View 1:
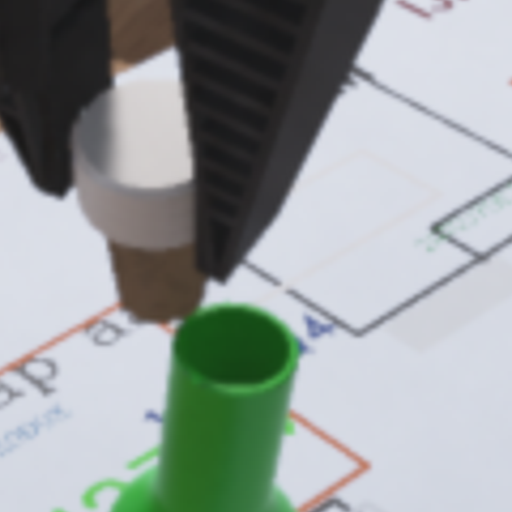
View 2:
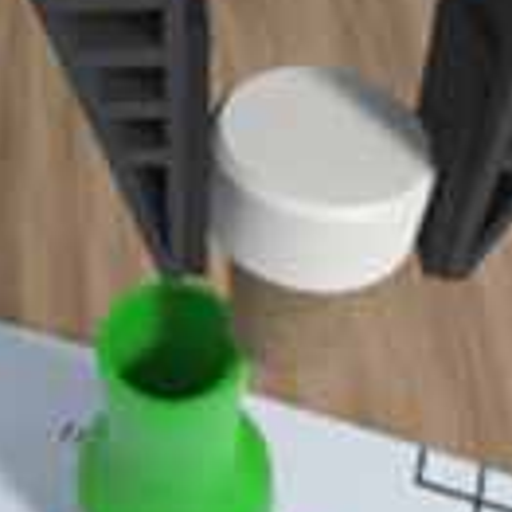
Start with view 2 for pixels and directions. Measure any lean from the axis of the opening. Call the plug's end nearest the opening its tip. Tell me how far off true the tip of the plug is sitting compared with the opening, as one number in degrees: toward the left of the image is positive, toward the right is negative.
2°
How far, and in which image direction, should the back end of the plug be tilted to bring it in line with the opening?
2° to the left
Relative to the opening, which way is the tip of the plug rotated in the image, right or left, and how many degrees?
Left, 2 degrees
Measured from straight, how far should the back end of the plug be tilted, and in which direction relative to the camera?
8°, toward the camera
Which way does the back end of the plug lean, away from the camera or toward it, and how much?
Away from the camera, 8 degrees.
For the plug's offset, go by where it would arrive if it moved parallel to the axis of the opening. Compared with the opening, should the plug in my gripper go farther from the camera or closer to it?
It should go closer to the camera.
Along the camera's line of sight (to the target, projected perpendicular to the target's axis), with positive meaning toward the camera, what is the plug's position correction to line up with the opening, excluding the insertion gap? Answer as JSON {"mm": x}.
{"mm": 1.6}
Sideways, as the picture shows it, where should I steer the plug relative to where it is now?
Further left
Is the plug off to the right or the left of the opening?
It's off to the right.
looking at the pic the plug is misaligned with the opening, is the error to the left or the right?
to the right
